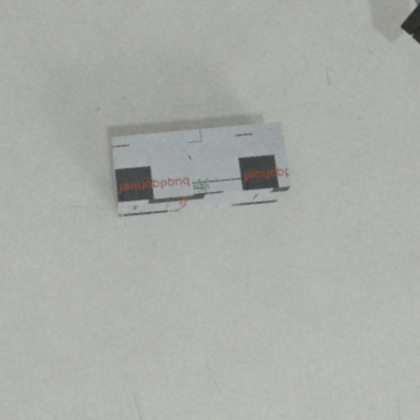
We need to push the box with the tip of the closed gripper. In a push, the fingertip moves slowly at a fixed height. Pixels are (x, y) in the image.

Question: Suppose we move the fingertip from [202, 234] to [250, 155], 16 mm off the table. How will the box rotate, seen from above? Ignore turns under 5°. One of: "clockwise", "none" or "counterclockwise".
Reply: counterclockwise
